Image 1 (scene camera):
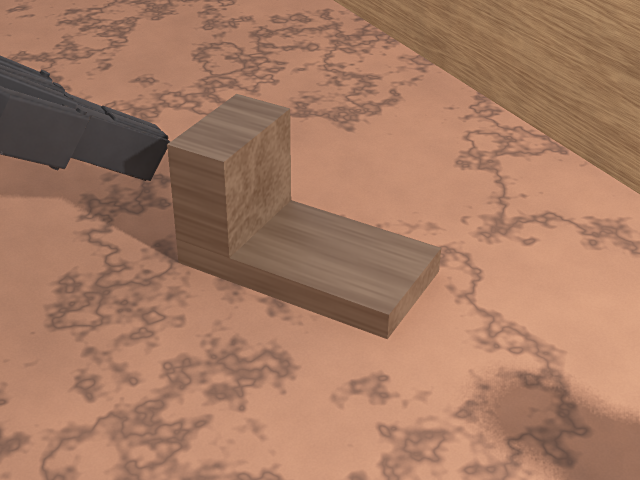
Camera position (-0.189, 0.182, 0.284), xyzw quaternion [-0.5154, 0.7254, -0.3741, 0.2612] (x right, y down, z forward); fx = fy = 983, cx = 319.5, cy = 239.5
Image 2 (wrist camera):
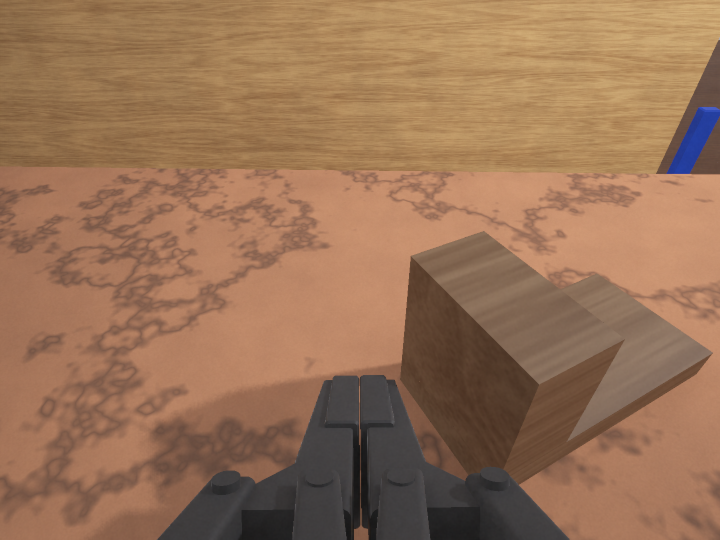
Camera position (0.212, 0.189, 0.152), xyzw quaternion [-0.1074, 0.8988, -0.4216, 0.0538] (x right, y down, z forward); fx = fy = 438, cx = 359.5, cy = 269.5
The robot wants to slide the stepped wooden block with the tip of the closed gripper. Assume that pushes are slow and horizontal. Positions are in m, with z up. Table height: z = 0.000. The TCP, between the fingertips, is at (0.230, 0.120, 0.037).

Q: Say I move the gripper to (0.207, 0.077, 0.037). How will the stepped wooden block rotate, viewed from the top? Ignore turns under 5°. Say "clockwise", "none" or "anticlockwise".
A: clockwise

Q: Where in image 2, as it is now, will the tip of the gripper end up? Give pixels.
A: (449, 324)

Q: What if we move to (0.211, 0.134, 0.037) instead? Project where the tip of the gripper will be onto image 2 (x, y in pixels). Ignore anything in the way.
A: (416, 478)

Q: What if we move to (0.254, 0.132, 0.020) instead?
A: (273, 461)
